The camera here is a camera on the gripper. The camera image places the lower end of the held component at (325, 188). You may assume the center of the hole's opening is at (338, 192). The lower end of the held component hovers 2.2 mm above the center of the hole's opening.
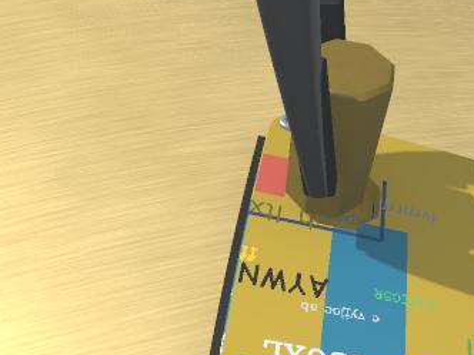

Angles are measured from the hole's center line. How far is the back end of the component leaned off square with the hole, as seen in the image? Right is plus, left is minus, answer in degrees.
-6°
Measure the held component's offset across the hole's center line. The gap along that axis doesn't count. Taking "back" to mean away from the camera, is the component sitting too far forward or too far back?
too far forward
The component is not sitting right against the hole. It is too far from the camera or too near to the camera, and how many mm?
Too near to the camera, by 2.1 mm.
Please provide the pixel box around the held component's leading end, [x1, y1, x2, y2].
[289, 162, 359, 216]
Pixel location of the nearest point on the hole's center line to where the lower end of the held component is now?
(340, 187)
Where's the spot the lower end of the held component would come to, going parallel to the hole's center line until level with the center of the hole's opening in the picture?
(323, 193)
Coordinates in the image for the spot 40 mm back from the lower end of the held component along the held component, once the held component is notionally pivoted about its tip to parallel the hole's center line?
(367, 75)
